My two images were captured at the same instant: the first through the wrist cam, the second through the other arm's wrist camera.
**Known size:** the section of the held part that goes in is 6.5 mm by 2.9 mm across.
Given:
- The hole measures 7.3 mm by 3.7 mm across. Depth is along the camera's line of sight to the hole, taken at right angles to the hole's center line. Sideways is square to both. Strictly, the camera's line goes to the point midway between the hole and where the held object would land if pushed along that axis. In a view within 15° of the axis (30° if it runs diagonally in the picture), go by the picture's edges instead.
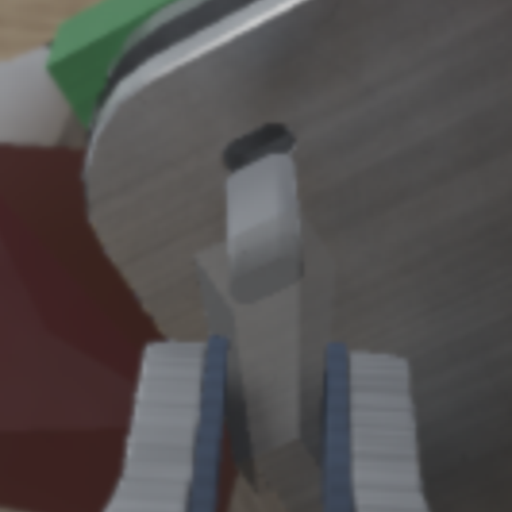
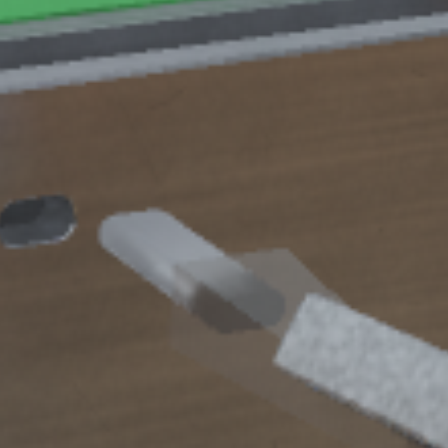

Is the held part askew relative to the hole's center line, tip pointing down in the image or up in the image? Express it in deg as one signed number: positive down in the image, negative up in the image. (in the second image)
-5

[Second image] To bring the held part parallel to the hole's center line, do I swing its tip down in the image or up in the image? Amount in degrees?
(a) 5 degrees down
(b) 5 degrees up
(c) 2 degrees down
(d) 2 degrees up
a

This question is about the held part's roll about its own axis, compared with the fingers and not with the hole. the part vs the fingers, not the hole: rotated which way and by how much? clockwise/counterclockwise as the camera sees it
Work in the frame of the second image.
counterclockwise, 32°

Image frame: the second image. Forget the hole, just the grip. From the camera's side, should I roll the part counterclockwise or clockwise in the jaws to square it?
clockwise

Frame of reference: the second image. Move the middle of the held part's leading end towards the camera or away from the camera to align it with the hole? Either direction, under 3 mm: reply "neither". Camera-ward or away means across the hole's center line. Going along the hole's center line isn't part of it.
neither

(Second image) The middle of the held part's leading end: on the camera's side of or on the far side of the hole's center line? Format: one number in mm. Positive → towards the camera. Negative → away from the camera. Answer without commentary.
0
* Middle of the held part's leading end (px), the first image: [259, 175]
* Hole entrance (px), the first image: [258, 150]
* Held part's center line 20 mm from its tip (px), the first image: [268, 307]
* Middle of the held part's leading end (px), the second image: [132, 228]
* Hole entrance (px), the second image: [37, 221]
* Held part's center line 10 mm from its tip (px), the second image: [202, 278]
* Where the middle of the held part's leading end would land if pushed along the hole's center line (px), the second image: [55, 188]
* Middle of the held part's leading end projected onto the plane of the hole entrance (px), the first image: [261, 121]
